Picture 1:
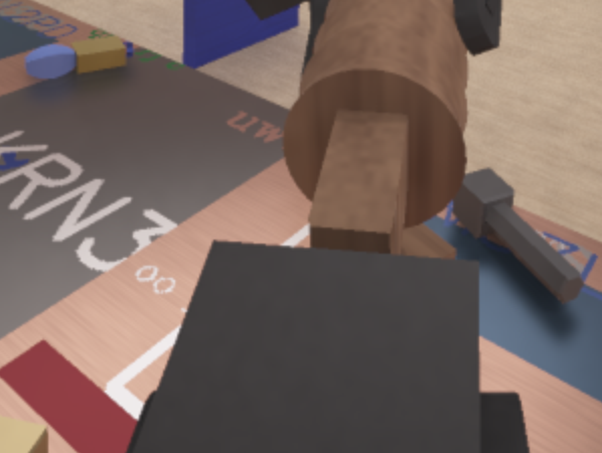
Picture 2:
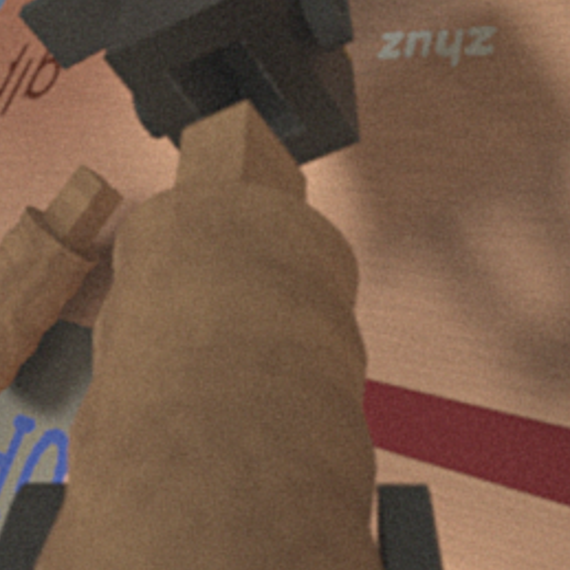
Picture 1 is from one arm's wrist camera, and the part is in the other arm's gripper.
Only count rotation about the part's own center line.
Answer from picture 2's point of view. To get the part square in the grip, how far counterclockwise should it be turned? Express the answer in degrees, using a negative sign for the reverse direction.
-29

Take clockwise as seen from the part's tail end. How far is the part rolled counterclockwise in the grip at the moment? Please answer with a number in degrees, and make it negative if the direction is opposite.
29

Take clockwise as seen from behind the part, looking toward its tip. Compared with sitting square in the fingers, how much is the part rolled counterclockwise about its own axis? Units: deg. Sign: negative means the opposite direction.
29

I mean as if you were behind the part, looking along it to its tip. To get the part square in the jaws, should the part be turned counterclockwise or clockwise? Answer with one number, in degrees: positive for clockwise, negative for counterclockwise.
29
